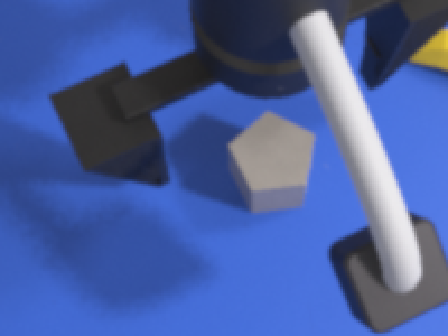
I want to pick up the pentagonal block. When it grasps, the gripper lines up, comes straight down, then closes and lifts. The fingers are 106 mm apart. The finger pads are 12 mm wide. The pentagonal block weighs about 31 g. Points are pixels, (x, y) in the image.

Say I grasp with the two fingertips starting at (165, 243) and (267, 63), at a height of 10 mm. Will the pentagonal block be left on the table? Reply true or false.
true
